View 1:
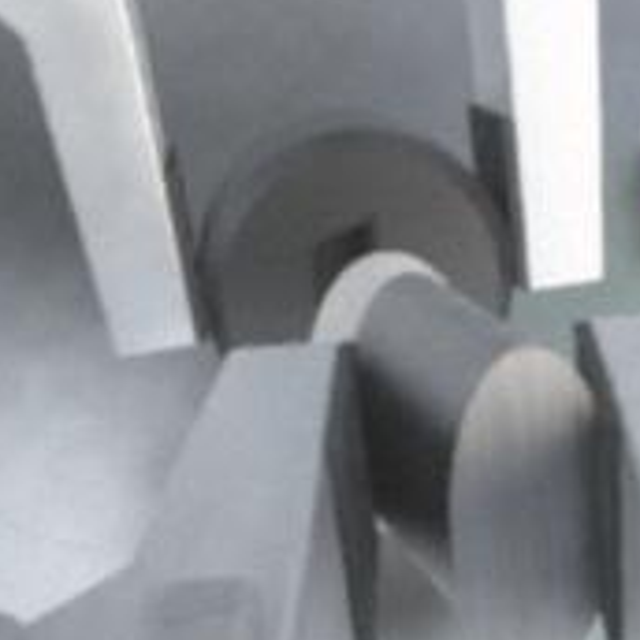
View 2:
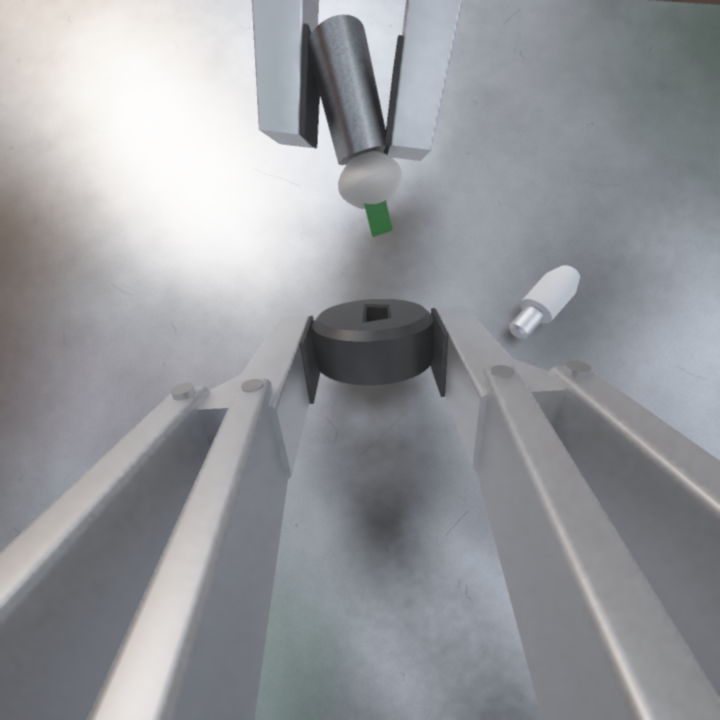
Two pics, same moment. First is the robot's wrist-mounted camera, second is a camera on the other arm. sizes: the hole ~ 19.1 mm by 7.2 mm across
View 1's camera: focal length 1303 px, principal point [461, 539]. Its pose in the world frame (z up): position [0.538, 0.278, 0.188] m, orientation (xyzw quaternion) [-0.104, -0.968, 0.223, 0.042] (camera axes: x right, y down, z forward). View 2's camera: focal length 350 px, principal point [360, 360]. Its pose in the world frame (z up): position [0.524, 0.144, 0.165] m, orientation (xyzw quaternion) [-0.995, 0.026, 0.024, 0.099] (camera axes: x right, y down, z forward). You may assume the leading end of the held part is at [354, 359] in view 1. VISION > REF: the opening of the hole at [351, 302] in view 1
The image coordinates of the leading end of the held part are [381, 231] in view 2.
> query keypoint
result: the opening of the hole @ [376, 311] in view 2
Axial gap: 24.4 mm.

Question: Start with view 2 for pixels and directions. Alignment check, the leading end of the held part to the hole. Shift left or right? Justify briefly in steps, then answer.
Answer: Leading end at [381, 231], hole at [376, 311]
Gap along the axis ≈ 24.4 mm
Pushed straight in, it lands at [384, 312]
Its miss has a component of 7.9 px right
Scale that way ≈ 3.12 px/mm
Offset = 7.9 / 3.12 = 2.5 mm
Final answer: Left
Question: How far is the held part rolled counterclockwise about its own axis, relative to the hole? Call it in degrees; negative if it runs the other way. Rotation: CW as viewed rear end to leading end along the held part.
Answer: 1
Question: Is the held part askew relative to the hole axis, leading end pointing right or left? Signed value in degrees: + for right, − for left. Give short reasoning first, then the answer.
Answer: Leading end at [381, 231]
30 mm back along its center line: [352, 111]
If it were straight, that would be at [376, 106]
The difference has a component of 23.8 px left
At about 3.93 px/mm, that's 23.8 / 3.93 = 6.1 mm
Its rear end leans asin(6.1 / 30) = 12° that way, so its leading end points right
Final answer: 12
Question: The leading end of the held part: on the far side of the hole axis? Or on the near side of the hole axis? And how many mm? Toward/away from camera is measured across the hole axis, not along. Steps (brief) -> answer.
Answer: View 2: leading end at [381, 231], hole at [376, 311]
View 1: leading end at [354, 359], hole at [351, 302]
Let g be the gap along the axis, d the offset away from view 2's camera, and s the offset to the right in view 2
s ≈ 2.5 mm
In view 2 it looks 22.9 mm out along the axis: 0.96 g + 0.28 d = 22.9
In view 1 it looks 5.6 mm out along the axis: 0.32 g + 0.91 d - 0.25 s = 5.6
Solving: g = 24.4 mm, d = -1.7 mm
Final answer: Near side, 1.7 mm
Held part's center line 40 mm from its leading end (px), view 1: [515, 501]
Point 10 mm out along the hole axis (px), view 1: [361, 328]
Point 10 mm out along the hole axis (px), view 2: [375, 280]
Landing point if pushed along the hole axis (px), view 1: [328, 291]
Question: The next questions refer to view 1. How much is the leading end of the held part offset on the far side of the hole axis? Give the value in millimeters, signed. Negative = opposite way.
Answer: -2.3
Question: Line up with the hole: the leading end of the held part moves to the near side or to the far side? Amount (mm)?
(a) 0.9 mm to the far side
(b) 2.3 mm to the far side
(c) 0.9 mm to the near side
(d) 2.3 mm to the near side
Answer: b
